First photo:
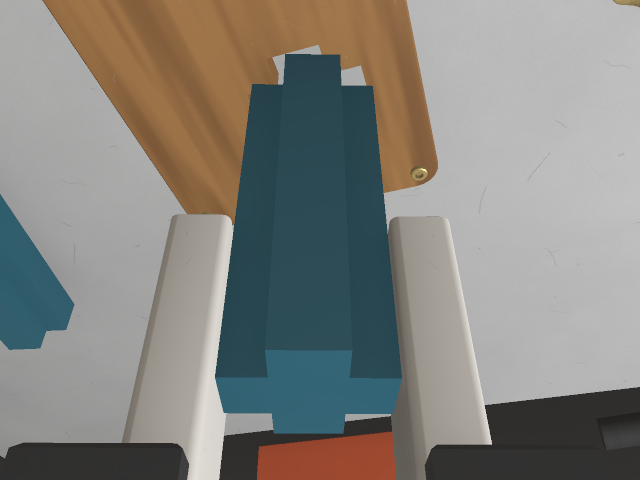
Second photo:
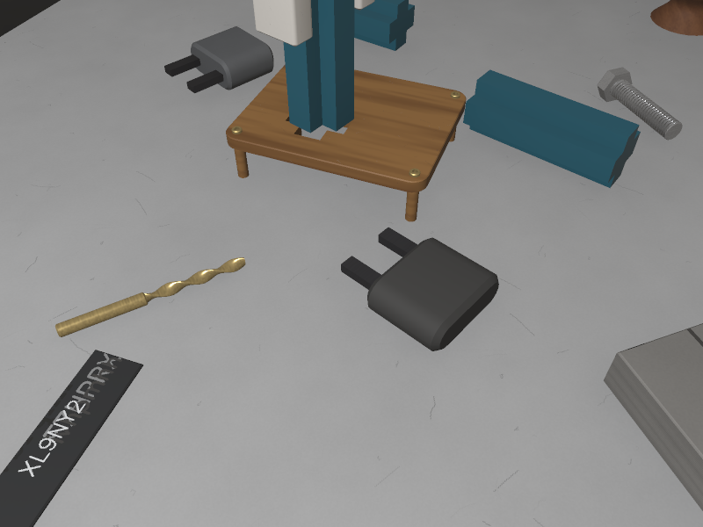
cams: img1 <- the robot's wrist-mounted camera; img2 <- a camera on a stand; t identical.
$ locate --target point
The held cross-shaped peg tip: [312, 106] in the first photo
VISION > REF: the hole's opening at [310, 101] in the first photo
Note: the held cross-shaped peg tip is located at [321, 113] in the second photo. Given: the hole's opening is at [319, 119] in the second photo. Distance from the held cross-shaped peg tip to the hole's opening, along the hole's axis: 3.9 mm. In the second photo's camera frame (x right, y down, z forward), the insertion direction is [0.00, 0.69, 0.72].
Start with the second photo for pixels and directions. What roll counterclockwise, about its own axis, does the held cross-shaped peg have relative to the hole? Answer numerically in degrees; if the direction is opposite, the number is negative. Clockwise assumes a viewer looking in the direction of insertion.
-18
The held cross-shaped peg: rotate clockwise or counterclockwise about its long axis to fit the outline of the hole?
Counterclockwise
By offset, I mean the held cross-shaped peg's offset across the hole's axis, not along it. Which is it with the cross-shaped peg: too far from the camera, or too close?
Too close to the camera, 1 mm.
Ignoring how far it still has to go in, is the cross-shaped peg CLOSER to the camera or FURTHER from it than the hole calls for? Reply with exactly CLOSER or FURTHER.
CLOSER
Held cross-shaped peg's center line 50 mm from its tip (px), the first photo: [310, 273]
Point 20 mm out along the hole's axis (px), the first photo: [309, 156]
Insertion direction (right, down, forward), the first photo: [0.00, -0.76, 0.65]
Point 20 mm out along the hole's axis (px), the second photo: [318, 79]
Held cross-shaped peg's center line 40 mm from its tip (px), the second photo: [317, 27]
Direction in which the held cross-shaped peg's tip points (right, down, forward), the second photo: [0.00, 0.69, 0.72]
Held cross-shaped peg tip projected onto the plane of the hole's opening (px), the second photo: [321, 121]
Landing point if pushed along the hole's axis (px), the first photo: [312, 96]
